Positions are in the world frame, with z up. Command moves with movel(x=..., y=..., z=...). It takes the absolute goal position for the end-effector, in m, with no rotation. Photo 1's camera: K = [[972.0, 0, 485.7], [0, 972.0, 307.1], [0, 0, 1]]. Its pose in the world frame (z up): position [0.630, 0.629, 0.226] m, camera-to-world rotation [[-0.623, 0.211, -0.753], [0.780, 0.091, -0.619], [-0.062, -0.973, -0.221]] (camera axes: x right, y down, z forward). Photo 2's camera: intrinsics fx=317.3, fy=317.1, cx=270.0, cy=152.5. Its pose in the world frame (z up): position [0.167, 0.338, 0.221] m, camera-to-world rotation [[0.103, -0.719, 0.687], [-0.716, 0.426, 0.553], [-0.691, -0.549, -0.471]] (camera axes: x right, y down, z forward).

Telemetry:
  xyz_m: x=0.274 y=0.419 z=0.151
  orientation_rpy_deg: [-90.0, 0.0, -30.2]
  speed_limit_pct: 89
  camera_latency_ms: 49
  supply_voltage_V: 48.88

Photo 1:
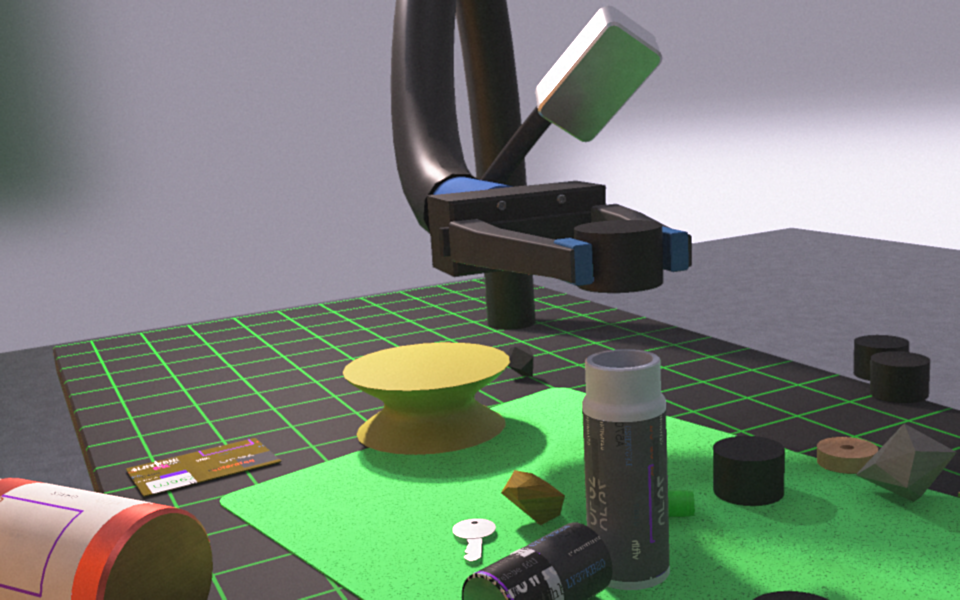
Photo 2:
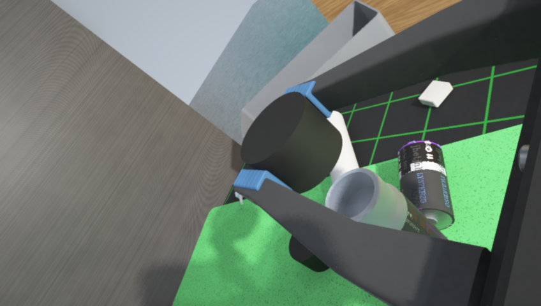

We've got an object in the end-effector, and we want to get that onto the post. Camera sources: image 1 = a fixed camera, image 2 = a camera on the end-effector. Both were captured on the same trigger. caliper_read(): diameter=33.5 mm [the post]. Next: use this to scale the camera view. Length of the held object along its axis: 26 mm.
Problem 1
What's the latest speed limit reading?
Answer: 89%

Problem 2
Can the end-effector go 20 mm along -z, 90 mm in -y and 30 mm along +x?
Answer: movel(x=0.304, y=0.329, z=0.131)
